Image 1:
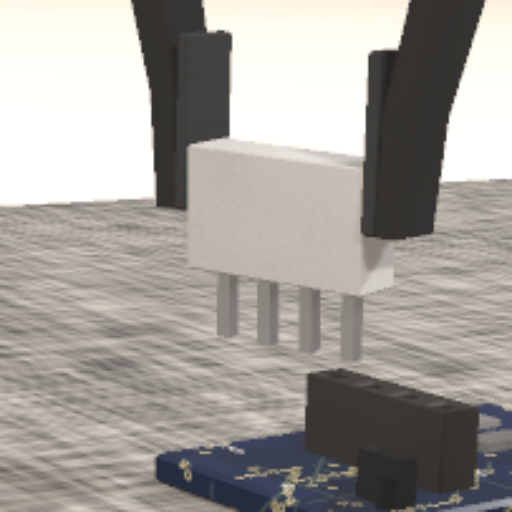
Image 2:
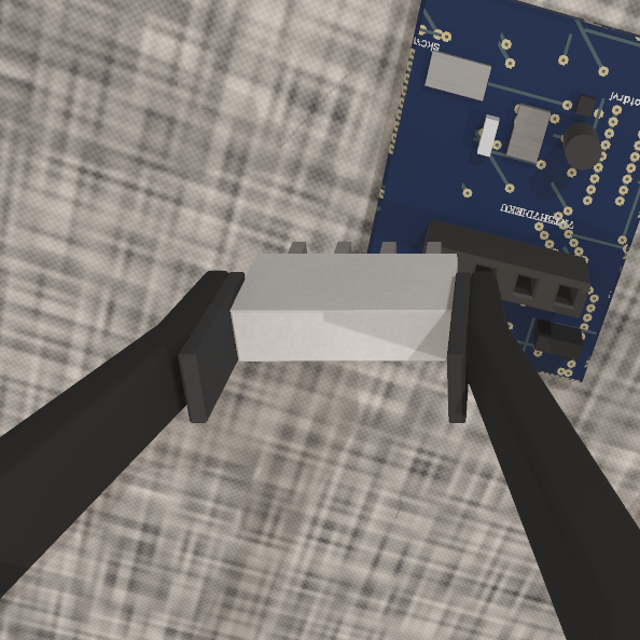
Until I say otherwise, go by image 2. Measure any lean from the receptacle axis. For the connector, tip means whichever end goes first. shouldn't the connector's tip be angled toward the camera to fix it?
no

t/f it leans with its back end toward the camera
false

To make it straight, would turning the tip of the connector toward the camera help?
No

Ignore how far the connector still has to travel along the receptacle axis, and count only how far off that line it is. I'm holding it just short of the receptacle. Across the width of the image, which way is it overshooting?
To the left.

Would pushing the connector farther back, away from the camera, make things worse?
No

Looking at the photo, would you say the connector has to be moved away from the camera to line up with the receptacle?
Yes

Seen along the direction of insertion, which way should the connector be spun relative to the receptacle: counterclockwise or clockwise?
It should be spun clockwise.

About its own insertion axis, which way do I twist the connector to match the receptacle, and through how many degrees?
Clockwise, through 14.8 degrees.
